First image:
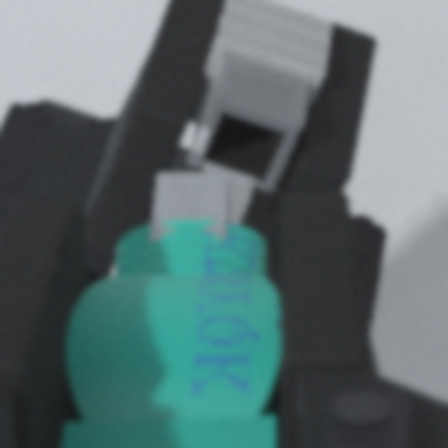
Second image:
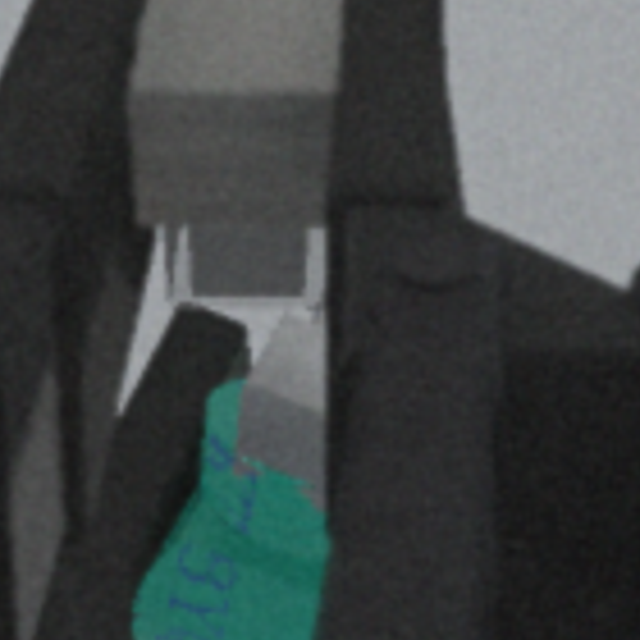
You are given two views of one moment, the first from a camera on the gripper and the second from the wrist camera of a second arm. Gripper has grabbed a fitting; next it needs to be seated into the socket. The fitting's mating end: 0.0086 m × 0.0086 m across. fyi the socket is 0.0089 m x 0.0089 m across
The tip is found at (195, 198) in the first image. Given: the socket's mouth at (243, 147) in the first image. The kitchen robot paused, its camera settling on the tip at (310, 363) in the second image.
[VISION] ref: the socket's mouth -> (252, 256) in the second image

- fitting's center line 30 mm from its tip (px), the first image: (182, 379)
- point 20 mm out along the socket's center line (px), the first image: (222, 251)
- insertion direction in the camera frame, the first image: [0.08, -0.57, 0.82]
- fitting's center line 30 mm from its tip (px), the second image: (284, 571)
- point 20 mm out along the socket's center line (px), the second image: (259, 422)
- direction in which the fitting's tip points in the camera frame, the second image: [0.12, -0.80, -0.59]
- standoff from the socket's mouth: 11.9 mm
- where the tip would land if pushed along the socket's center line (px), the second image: (308, 261)
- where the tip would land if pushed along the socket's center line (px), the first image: (209, 139)
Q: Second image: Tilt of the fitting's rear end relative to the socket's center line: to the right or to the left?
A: left
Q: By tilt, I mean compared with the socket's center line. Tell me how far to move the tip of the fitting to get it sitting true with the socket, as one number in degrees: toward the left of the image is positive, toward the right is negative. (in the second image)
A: 5°
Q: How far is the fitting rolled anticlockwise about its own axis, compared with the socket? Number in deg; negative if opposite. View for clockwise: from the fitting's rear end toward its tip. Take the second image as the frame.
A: 21
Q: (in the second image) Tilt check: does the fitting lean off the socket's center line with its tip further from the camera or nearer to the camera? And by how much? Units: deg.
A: nearer, 4 deg
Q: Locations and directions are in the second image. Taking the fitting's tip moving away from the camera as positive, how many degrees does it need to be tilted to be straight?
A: 4°
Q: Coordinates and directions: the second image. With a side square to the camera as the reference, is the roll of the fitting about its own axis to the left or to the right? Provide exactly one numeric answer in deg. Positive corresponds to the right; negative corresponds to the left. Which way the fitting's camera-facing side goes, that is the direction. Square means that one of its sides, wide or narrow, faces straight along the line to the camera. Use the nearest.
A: -18
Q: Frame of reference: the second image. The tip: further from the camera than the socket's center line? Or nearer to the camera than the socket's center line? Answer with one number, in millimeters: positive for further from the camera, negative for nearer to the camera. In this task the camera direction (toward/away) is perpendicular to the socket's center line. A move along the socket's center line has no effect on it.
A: -1.0
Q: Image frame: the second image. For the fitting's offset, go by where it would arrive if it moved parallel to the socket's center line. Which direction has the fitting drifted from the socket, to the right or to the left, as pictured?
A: It has drifted to the right.
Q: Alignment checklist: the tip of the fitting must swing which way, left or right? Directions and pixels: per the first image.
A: right
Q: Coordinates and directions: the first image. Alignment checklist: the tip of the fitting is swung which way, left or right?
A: left
